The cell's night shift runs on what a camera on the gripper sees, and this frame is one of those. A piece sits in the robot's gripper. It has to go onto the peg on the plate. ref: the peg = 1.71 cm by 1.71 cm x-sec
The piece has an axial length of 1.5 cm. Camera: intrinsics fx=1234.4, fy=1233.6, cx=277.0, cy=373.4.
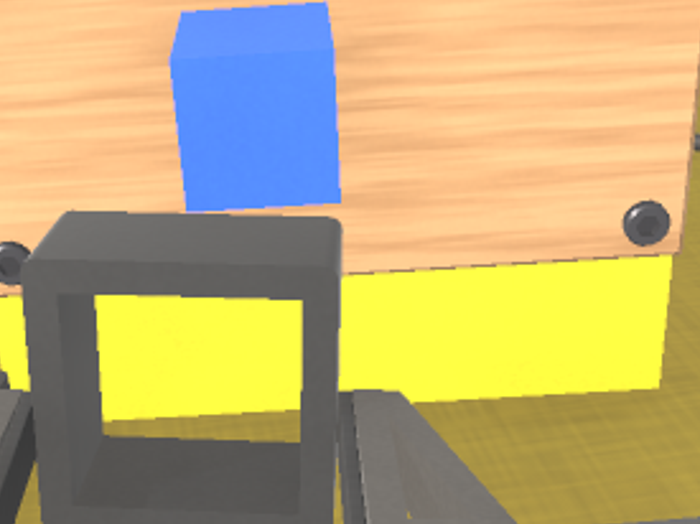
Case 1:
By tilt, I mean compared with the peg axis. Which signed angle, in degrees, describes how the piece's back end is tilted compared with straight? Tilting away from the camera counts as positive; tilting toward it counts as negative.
-6°

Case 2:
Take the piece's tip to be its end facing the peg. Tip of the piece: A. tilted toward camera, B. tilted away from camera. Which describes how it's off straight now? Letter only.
B

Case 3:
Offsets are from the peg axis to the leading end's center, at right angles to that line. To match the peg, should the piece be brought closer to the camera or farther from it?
Closer

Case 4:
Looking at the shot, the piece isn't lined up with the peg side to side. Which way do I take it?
Right

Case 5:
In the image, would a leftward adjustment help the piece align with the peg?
No

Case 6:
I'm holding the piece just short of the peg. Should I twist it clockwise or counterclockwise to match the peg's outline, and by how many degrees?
Counterclockwise, 4 degrees.

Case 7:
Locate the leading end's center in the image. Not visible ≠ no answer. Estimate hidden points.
(202, 344)

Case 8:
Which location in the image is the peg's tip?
(257, 133)

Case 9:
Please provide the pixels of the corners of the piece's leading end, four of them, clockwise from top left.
(58, 209), (343, 216), (336, 470), (76, 460)

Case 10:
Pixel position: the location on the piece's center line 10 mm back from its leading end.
(189, 384)

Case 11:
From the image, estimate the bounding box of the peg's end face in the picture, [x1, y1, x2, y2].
[169, 48, 341, 212]

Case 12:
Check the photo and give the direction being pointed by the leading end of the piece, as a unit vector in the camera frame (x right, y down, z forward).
[0.07, -0.41, 0.91]

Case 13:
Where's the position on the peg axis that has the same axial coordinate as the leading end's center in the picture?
(256, 181)

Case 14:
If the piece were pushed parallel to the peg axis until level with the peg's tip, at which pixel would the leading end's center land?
(208, 286)
